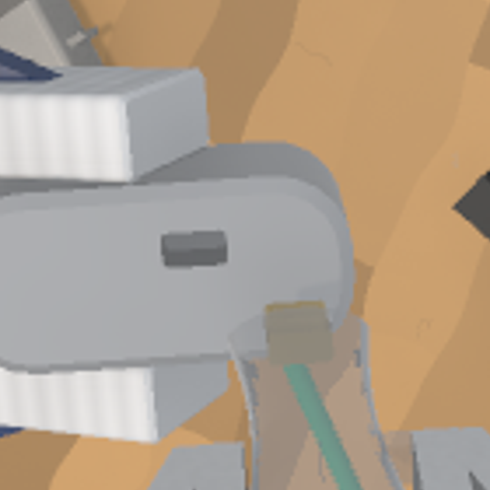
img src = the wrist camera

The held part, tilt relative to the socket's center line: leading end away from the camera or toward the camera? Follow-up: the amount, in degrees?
1 degree away
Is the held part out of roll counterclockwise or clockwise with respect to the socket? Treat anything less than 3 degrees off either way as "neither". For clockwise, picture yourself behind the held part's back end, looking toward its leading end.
neither
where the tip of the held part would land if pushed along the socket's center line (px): [293, 307]
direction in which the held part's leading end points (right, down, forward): [-0.04, -0.31, 0.95]
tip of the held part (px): [294, 316]
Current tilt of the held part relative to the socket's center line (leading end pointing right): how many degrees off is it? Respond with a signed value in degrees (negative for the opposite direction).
-1
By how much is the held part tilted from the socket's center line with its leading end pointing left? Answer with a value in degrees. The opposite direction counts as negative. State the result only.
1
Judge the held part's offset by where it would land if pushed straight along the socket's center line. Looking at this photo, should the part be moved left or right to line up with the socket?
It should be moved left.
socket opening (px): [194, 249]
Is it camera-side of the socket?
No.
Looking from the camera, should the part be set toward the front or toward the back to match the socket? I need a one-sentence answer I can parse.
It should be set toward the front.
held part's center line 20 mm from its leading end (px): [309, 396]
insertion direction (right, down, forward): [-0.02, -0.32, 0.95]
